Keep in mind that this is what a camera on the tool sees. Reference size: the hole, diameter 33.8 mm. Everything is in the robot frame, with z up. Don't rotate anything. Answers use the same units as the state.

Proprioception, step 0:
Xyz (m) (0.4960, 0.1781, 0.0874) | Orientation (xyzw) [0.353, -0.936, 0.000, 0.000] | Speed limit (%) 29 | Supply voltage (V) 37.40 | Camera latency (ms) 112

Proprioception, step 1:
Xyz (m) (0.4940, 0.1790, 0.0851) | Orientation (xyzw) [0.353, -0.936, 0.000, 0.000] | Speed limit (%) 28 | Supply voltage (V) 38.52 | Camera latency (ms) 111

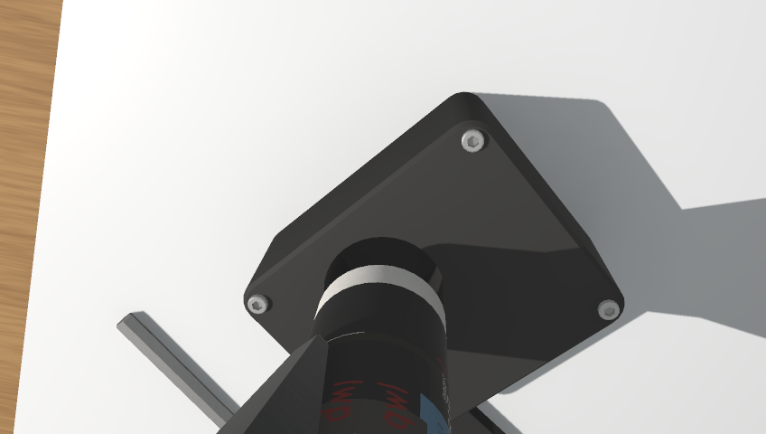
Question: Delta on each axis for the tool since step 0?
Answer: (-0.0020, 0.0009, -0.0023)

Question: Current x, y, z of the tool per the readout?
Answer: (0.4940, 0.1790, 0.0851)

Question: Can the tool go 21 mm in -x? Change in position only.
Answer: (-0.0210, 0.0000, 0.0000)

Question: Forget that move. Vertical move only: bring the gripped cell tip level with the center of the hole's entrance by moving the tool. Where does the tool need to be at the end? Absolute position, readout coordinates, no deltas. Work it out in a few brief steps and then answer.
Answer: Now at (0.4940, 0.1790, 0.0851)
Move by (0.0000, 0.0000, -0.0162)
x: 0.4940 + 0.0000 = 0.4940
y: 0.1790 + 0.0000 = 0.1790
z: 0.0851 - 0.0162 = 0.0689
So: (0.4940, 0.1790, 0.0689)
